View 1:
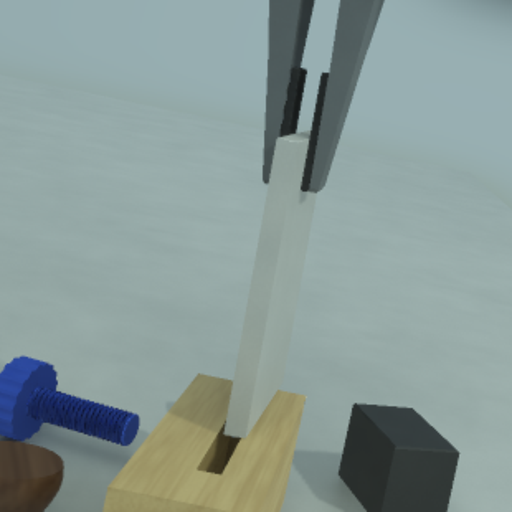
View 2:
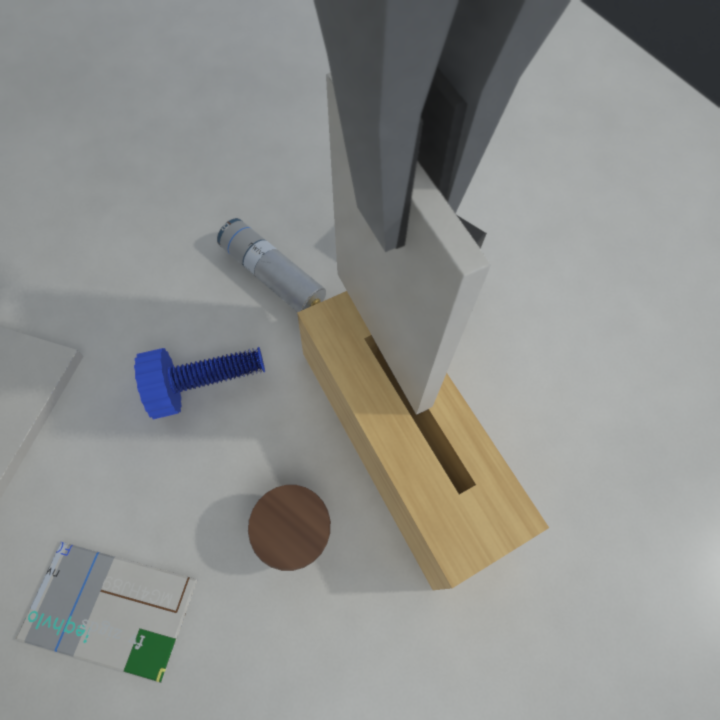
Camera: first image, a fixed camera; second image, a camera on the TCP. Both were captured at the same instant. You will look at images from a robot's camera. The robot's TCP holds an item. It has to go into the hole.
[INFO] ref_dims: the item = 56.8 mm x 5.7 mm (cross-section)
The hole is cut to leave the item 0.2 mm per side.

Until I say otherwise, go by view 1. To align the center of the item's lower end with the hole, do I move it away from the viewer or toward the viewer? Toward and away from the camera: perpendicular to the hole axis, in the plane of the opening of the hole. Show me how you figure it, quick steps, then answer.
View 1: bottom at (255, 406), hole at (230, 434)
View 2: bottom at (382, 336), hole at (416, 407)
Let g be the gap along the axis, d the offset away from view 1's camera, and s the offset to the right in view 1
s ≈ 5.1 mm
In view 1 it looks 8.5 mm out along the axis: 0.95 g + 0.32 d = 8.5
In view 2 it looks -19.0 mm across the axis (right is positive): -0.84 d + 0.54 s = -19.0
Solving: g = 0.2 mm, d = 25.9 mm
=> toward
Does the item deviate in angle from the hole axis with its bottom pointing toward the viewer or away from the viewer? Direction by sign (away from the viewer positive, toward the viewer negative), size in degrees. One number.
0
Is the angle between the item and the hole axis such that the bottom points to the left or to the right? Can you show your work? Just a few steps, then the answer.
Bottom at (255, 406)
50 mm back along its center line: (287, 232)
If it were straight, that would be at (292, 233)
The difference has a component of 5.6 px to the left
At about 3.59 px/mm, that's 5.6 / 3.59 = 1.6 mm
Its top leans asin(1.6 / 50) = 2° that way, so its bottom points to the right
=> right
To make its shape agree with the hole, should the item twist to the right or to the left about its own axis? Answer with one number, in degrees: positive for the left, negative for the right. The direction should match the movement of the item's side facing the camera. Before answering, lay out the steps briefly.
Across its bottom, its midline runs from (245, 404) to (265, 408)
Matched to the hole, that would run from (245, 405) to (265, 408)
So it's rolled about 2° to the left
=> -2
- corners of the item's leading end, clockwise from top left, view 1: (264, 379), (282, 382), (245, 439), (223, 435)
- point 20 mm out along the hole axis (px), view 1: (246, 359)
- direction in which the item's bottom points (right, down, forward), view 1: [-0.18, 0.98, 0.02]
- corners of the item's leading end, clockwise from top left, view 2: (337, 274), (352, 268), (432, 407), (416, 414)
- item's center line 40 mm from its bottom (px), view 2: (389, 268)
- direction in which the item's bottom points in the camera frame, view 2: [0.00, 0.42, 0.91]
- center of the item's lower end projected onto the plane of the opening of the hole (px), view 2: (382, 337)
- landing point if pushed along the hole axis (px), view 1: (255, 407)
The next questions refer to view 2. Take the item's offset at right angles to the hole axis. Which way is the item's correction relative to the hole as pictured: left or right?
Right
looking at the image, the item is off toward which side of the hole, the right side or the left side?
the left side
